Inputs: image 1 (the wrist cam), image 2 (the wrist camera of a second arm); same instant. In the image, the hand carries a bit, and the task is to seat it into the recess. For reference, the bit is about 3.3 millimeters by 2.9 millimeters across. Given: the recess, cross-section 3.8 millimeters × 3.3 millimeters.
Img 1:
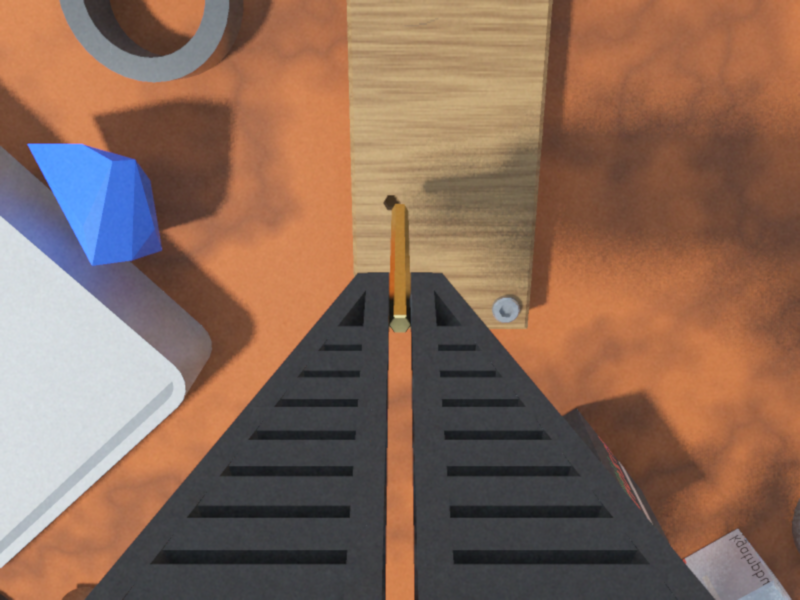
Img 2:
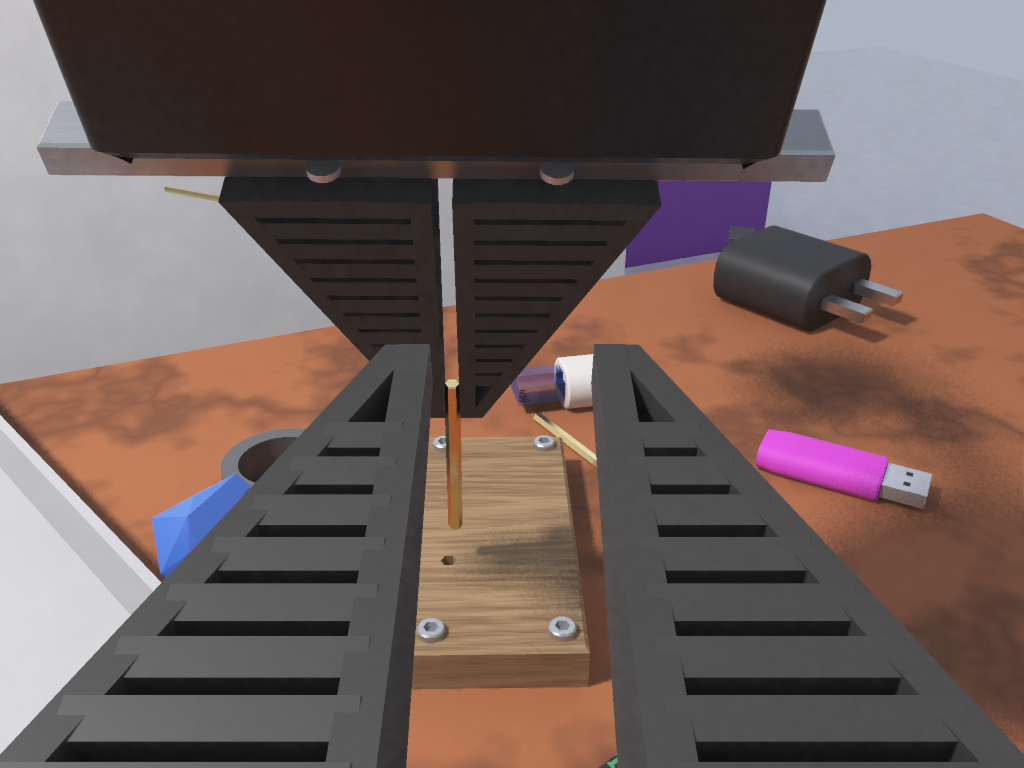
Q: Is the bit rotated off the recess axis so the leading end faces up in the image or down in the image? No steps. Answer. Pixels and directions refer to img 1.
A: Up
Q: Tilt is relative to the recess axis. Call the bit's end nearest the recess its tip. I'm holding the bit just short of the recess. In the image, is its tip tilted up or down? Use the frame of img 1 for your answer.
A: Up
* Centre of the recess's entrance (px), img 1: [391, 202]
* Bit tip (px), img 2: [455, 525]
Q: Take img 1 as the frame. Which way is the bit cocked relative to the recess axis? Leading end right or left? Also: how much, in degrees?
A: 0 degrees
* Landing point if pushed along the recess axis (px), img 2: [456, 558]
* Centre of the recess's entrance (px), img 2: [448, 560]
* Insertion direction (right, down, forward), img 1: [0.01, -0.36, 0.93]
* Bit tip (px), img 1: [400, 210]
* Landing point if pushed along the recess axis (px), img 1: [400, 199]
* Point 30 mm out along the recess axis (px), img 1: [388, 243]
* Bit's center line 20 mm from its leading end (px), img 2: [453, 461]
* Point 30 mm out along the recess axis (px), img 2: [445, 454]
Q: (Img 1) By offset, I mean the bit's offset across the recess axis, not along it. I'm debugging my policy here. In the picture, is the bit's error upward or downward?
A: Upward
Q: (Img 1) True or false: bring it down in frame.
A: True
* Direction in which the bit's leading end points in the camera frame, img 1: [0.00, -0.50, 0.86]
